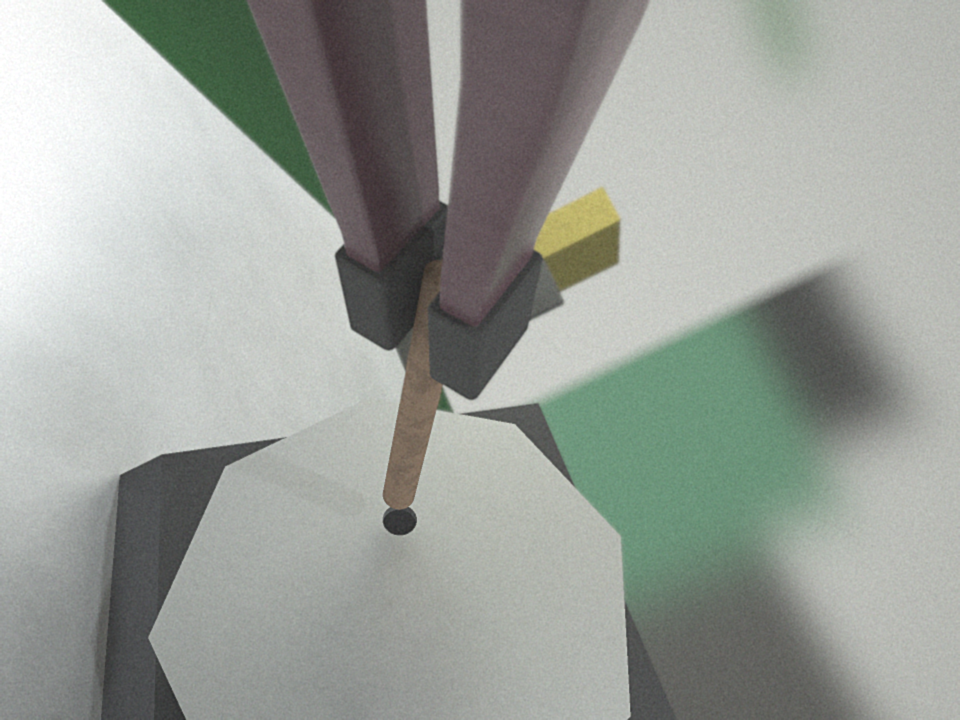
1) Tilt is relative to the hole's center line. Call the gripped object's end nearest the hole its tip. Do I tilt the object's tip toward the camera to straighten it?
No.
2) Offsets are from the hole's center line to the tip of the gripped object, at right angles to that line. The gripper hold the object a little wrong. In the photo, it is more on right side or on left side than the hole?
Left side
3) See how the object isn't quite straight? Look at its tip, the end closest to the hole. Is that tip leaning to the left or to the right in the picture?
Left
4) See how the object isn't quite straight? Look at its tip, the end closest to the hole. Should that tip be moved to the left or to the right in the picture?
Right
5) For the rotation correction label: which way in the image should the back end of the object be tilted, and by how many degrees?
Left, 3°
